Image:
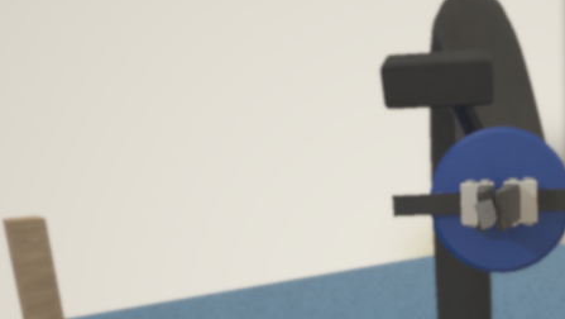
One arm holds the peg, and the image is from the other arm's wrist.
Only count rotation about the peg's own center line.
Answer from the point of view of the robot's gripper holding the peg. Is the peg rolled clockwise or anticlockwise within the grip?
Clockwise
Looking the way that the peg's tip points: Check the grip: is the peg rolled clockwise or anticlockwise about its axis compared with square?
Clockwise
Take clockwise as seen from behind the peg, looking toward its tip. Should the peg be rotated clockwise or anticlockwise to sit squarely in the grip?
Anticlockwise
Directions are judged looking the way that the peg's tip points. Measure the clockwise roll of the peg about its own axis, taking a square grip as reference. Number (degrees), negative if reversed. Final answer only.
17
